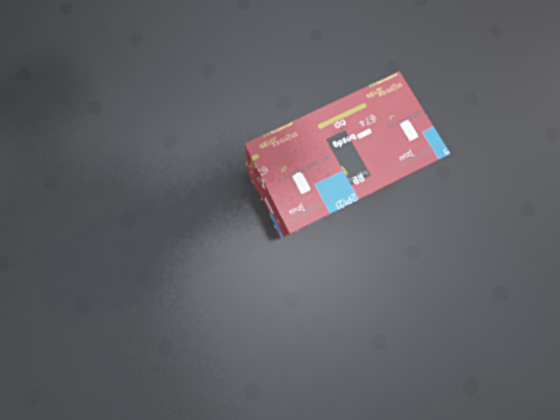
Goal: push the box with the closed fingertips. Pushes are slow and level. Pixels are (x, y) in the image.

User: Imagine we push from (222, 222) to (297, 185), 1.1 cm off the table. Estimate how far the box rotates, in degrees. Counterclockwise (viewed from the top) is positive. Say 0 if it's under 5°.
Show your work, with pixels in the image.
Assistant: In the image, it goes mostly right.
The center of mass is at (333, 163). Projected to the push's height, it's at (327, 171).
The push's line passes through the center of mass.
Pushing right, through the center of mass, slides it with almost no turn.
Answer: 0
